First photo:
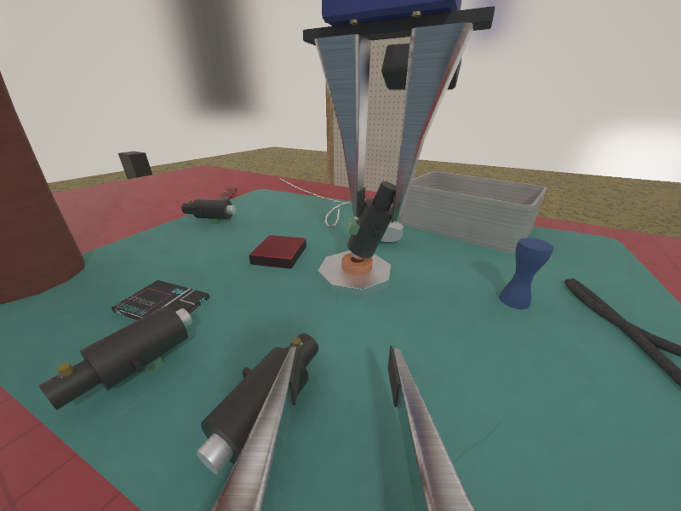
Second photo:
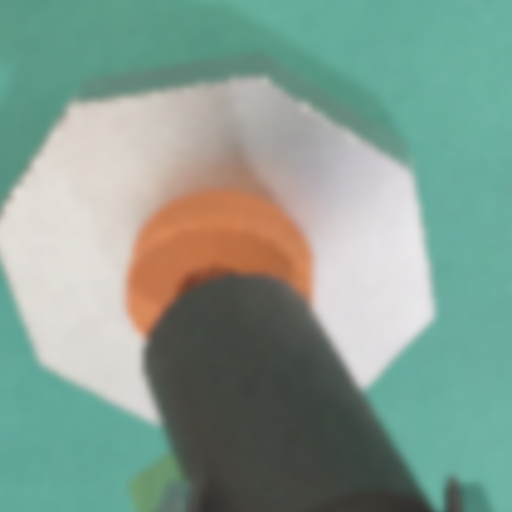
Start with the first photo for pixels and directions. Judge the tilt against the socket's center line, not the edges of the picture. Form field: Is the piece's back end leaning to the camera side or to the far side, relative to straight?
The back end leans 5° to the camera side.
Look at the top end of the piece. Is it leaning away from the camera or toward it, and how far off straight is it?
Toward the camera, 5 degrees
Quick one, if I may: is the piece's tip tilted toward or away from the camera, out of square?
Away
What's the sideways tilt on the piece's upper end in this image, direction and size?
Right, 19°
